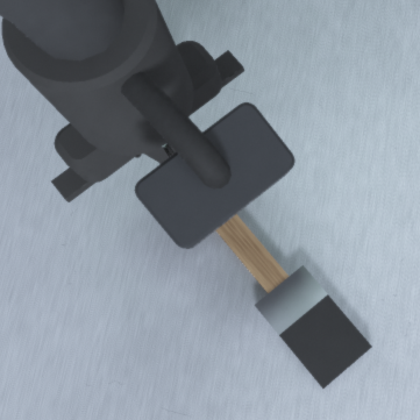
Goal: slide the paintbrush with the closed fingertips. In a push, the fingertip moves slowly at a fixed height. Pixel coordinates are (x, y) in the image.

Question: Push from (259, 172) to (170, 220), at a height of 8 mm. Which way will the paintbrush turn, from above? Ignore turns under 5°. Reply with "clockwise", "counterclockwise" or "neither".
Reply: counterclockwise
